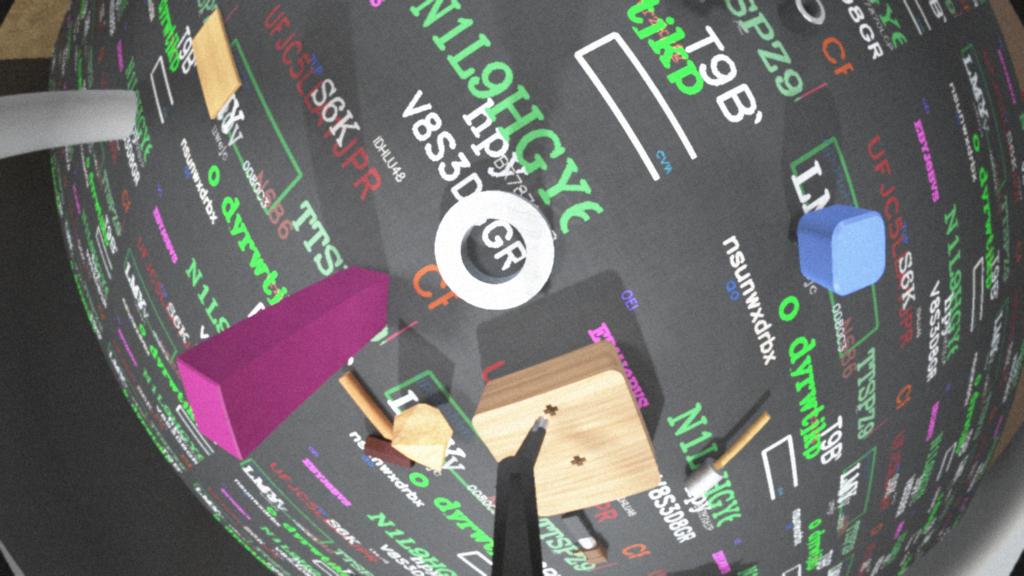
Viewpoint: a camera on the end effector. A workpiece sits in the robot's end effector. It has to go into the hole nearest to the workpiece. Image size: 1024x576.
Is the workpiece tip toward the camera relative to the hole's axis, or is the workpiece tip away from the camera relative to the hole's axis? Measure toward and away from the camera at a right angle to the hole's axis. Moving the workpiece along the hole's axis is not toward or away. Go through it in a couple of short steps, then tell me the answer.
Leading end at (542, 420), hole at (550, 410)
Gap along the axis ≈ 8.0 mm
Pushed straight in, it lands at (544, 407)
Its miss has a component of 1.8 px toward the camera
Scale that way ≈ 2.04 px/mm
Offset = 1.8 / 2.04 = 0.9 mm
=> Toward

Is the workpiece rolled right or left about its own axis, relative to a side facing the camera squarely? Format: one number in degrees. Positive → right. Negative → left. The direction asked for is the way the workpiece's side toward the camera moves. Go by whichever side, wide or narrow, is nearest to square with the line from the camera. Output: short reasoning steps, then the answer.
Across its leading end, its midline runs from (536, 420) to (549, 420)
Square to the camera, that would run from (536, 417) to (549, 423)
So it's rolled about 32° left
=> -32

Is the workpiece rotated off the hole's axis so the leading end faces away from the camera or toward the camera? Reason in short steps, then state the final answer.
Leading end at (542, 420)
10 mm back along its center line: (534, 439)
If it were straight, that would be at (540, 438)
The difference has a component of 2.3 px away from the camera
At about 2.12 px/mm, that's 2.3 / 2.12 = 1.1 mm
Its tail end leans asin(1.1 / 10) = 6° that way, so its leading end points toward the camera
=> Toward

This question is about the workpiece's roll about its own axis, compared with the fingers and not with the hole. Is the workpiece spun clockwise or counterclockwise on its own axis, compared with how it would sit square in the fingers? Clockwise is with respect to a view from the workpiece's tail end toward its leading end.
Counterclockwise

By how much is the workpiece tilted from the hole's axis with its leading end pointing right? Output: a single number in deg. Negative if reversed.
+13

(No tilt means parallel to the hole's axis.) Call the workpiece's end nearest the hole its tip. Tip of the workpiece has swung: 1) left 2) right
2
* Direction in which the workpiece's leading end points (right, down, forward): [0.36, -0.37, 0.86]
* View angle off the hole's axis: 37°
